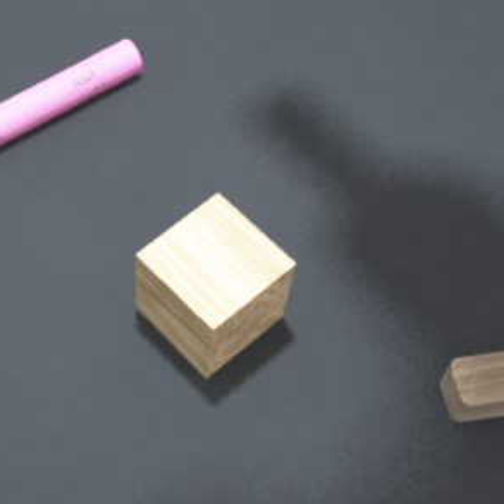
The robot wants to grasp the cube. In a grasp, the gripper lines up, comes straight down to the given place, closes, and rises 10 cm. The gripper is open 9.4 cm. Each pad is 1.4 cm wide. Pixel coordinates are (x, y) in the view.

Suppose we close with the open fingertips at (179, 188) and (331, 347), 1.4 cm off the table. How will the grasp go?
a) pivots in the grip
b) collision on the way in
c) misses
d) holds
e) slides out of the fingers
d
